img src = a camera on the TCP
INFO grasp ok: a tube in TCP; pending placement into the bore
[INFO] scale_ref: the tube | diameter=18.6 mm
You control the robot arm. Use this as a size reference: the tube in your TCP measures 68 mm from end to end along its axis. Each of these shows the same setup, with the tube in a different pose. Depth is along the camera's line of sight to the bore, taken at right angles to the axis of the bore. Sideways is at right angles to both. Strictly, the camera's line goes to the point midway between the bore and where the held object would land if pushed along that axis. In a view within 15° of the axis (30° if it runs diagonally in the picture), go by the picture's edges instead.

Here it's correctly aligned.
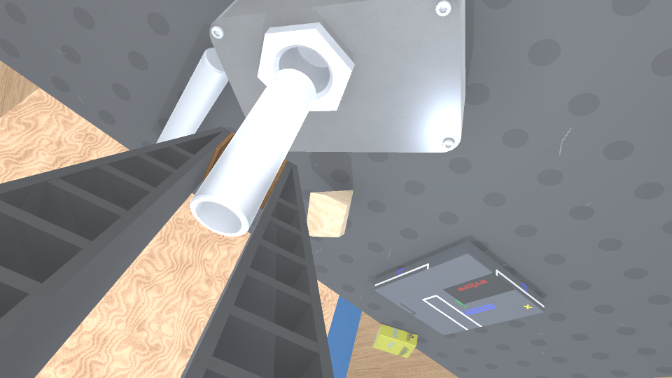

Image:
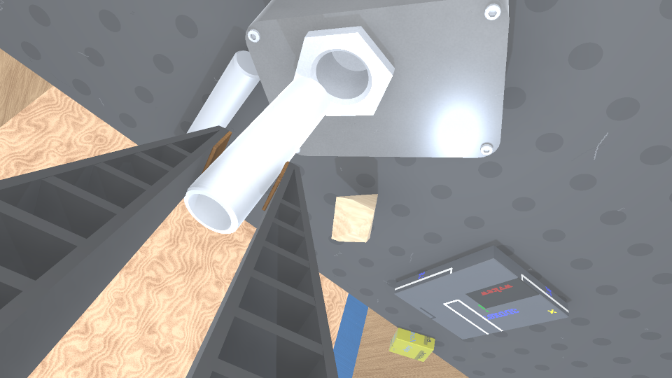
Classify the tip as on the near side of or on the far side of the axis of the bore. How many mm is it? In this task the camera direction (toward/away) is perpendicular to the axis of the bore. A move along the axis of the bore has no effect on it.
far side, 7 mm
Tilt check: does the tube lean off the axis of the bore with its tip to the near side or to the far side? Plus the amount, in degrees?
far side, 0.3°
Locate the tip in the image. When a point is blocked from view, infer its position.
x=308, y=98
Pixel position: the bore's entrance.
x=340, y=78

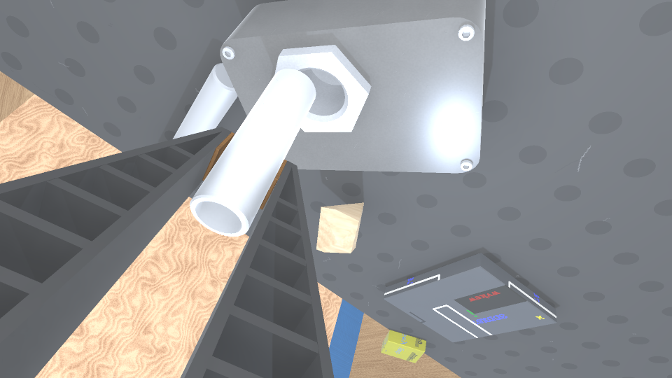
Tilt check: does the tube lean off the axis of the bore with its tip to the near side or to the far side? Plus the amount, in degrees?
far side, 1.0°
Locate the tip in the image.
x=293, y=89
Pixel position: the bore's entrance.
x=317, y=96

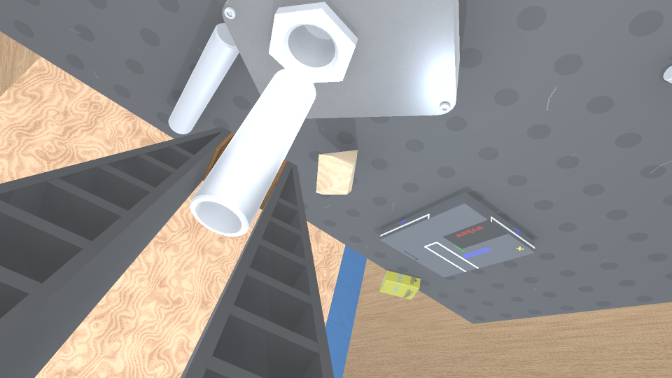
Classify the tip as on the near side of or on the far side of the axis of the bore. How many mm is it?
near side, 6 mm
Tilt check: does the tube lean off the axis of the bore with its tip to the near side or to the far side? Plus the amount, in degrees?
far side, 5.3°
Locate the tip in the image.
x=293, y=89
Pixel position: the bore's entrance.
x=310, y=49

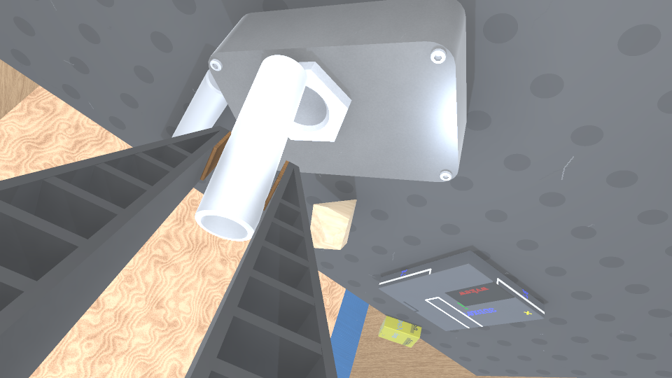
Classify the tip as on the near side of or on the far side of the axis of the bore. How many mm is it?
near side, 13 mm
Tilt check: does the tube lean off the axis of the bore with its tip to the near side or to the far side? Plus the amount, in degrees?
near side, 1.4°
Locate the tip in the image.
x=283, y=74
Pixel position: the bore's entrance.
x=299, y=108

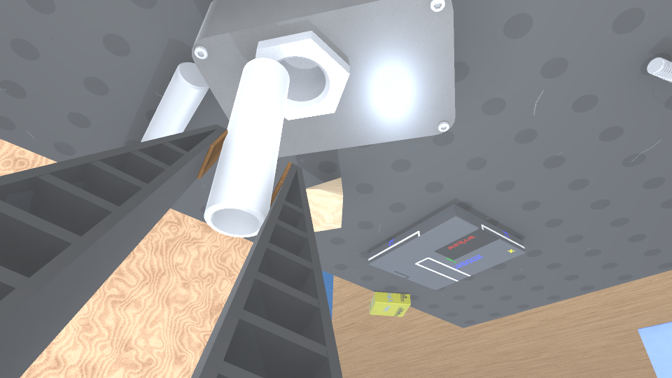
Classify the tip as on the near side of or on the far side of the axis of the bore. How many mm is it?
near side, 3 mm
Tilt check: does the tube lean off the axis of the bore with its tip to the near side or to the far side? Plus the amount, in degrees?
0.0°
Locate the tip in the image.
x=266, y=77
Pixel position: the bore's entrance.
x=298, y=83
